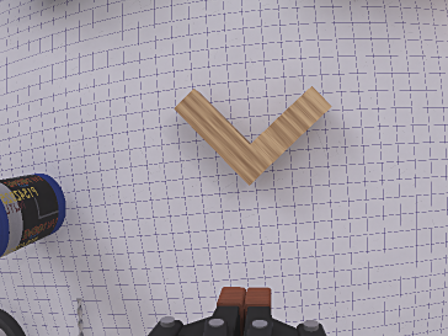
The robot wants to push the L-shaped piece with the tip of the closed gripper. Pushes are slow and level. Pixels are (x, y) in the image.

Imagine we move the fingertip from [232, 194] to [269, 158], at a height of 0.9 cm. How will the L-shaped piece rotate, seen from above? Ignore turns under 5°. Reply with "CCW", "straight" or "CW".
CCW
